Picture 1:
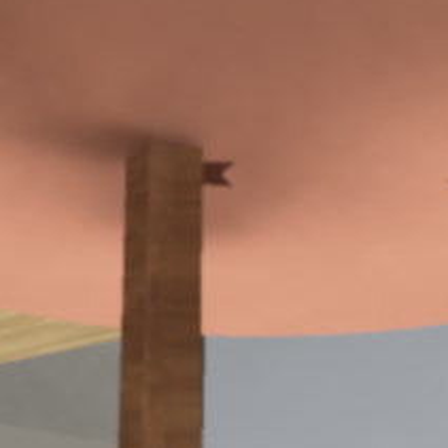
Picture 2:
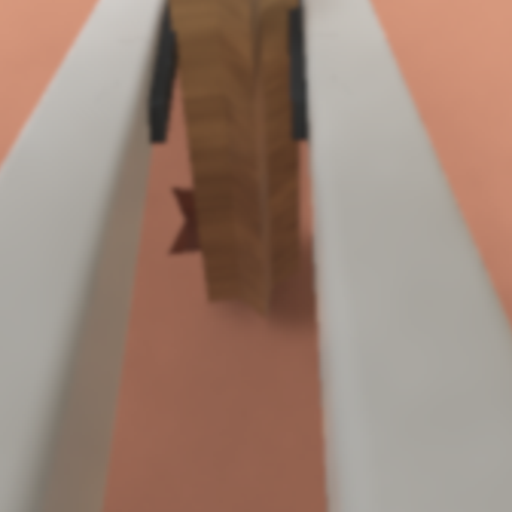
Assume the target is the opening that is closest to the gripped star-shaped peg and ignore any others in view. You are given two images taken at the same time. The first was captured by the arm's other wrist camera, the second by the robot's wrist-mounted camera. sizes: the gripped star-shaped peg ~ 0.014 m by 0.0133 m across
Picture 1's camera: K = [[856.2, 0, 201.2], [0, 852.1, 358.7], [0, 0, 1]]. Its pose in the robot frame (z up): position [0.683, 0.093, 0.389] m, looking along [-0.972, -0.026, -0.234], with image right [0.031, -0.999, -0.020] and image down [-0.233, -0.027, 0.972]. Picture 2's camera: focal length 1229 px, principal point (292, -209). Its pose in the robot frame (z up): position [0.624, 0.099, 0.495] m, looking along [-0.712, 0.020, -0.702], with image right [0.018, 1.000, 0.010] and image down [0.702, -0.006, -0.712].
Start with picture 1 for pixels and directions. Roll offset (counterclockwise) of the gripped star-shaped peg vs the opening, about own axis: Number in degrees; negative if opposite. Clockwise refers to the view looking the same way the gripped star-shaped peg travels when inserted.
0

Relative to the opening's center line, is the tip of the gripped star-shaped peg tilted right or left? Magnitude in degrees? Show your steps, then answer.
Tip at (168, 157)
30 mm back along its center line: (165, 321)
If it were straight, that would be at (162, 321)
The difference has a component of 2.8 px right
At about 5.99 px/mm, that's 2.8 / 5.99 = 0.5 mm
Its tail end leans asin(0.5 / 30) = 1° that way, so its tip points left
=> left, 1°

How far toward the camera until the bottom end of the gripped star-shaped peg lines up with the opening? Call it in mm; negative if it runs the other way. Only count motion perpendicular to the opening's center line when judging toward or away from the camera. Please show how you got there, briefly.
Picture 1: tip at (168, 157), opening at (194, 173)
Picture 2: tip at (249, 271), opening at (218, 219)
Let g be the gap along the axis, d the offset away from picture 1's camera, and s the offset to the right in picture 1
s ≈ -4.9 mm
In picture 1 it looks -2.6 mm out along the axis: 0.9 g + 0.44 d + 0.01 s = -2.6
In picture 2 it looks -7.5 mm out along the axis: 0.44 g + 0.89 d + 0.08 s = -7.5
Solving: g = 1.4 mm, d = -8.7 mm
=> -8.7

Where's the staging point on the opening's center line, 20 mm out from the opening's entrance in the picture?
(192, 275)

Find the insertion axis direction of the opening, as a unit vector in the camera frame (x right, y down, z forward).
[0.02, -0.97, 0.23]

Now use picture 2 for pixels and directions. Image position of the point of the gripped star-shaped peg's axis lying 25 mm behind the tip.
(243, 188)

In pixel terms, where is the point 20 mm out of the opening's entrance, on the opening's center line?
(213, 152)

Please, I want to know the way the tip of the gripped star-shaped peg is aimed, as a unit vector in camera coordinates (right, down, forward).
[0.01, 0.71, 0.70]

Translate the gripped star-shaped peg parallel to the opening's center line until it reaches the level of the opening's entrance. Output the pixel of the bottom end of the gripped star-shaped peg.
(249, 275)

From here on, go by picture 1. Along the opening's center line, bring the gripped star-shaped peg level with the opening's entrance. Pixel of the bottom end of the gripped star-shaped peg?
(168, 150)

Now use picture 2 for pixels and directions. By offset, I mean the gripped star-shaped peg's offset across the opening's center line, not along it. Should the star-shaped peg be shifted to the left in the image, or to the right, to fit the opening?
It should be shifted to the left.

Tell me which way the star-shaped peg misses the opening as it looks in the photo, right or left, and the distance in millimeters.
Right, 4.2 millimeters
